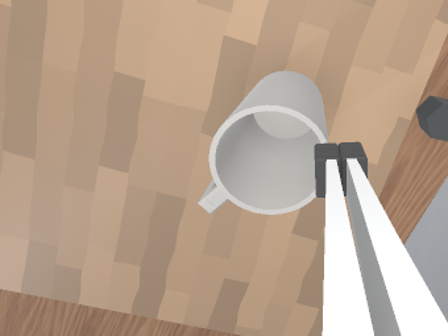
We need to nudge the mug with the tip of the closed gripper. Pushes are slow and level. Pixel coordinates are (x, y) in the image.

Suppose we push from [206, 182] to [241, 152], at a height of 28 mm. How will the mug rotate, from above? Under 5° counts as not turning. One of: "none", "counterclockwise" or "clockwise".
none
